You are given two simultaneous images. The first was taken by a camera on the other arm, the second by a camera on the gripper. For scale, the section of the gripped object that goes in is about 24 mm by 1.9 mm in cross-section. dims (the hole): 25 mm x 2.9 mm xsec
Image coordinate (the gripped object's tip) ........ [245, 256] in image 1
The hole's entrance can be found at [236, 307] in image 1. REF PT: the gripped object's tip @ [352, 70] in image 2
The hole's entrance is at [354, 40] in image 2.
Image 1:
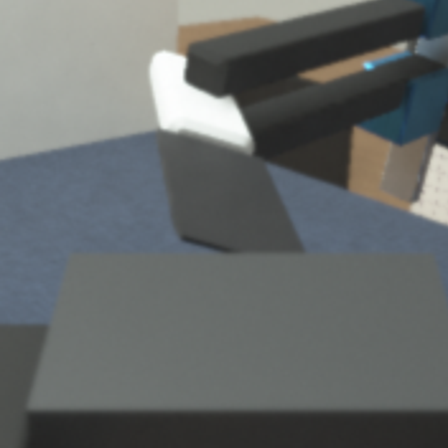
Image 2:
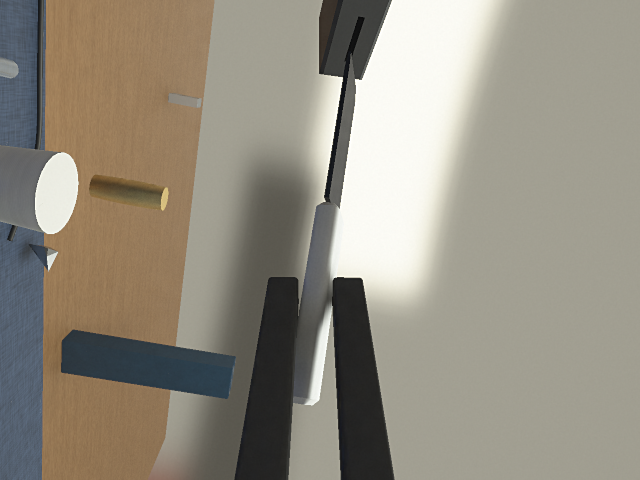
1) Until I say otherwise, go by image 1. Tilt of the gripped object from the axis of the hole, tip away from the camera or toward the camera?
Toward

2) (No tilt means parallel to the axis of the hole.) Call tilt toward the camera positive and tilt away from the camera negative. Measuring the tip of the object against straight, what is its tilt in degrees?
+7.3°

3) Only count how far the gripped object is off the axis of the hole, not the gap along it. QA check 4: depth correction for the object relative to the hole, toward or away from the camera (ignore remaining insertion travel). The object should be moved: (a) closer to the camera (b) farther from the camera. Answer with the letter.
a

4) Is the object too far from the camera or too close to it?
Too far from the camera, by 1.5 mm.

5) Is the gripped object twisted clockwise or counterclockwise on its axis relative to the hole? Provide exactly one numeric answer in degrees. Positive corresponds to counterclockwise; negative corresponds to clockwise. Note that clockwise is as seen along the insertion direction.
19.9

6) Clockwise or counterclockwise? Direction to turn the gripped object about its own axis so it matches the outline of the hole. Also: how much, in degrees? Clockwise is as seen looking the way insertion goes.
Clockwise, 19.9 deg

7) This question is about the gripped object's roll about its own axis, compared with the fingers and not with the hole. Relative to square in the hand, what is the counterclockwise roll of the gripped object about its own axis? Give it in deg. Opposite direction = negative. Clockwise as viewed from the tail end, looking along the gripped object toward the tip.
10.0

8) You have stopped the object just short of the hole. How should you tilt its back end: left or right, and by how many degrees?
Right, 7.1°

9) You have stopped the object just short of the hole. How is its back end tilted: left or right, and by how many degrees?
Left, 7.1°

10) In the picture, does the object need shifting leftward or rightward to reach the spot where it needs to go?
It needs shifting leftward.

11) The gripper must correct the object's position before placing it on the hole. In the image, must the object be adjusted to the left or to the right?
To the left
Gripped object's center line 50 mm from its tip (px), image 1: [216, 166]
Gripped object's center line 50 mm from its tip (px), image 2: [336, 177]
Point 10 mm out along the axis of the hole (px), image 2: [354, 57]
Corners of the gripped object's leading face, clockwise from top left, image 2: [348, 51], [351, 51], [356, 87], [353, 87]
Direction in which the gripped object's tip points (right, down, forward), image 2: [0.15, -0.94, 0.32]
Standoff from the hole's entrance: 18.9 mm
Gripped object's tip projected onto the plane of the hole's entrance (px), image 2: [351, 37]
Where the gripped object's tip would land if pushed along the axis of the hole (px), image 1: [245, 316]

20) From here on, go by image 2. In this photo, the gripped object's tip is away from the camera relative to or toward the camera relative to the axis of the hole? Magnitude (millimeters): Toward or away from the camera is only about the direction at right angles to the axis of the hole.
Toward, 1.6 mm

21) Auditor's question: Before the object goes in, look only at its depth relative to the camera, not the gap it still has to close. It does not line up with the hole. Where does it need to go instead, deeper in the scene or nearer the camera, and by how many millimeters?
Deeper in the scene, 1.6 mm
